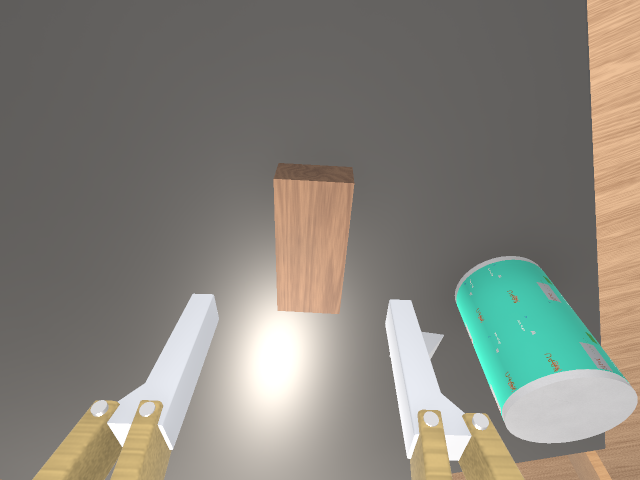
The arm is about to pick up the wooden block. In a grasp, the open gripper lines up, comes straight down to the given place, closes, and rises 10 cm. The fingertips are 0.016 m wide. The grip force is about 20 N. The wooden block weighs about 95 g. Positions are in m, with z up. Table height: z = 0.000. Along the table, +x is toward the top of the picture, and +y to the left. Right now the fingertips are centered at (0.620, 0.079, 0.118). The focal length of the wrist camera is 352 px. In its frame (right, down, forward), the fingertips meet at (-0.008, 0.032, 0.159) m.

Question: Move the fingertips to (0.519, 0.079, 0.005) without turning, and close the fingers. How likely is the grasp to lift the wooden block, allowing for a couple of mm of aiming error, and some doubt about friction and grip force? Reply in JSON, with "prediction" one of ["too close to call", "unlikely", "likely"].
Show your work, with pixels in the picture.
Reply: Open fingertips: (271, 296) and (358, 298)
Their height above the table: 0.005 m
Way in: clear.
The fingers overlap it by 0.021 m from their tips.
Width at the pads: 0.051 m
Once gripped, the pads press on it head-on.
Weight: about 95 g
Center of mass: (311, 245), 0.058 m horizontally from the middle of where it's gripped
The pads can hold that.
Answer: {"prediction": "likely"}
